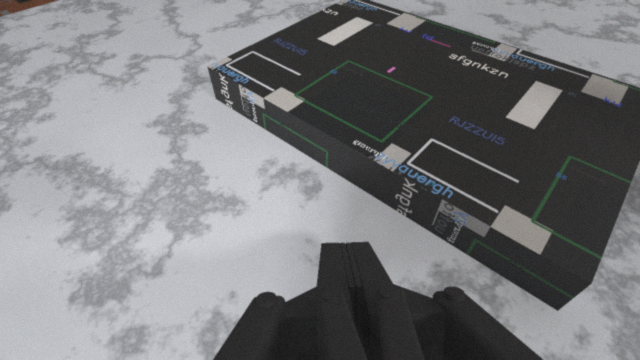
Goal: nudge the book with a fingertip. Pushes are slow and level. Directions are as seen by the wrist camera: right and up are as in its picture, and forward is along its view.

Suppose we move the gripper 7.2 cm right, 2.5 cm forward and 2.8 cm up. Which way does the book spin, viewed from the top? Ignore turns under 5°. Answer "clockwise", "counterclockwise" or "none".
counterclockwise

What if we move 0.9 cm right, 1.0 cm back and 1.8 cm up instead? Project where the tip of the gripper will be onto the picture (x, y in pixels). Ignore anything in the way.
(375, 221)

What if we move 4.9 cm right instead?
(484, 269)
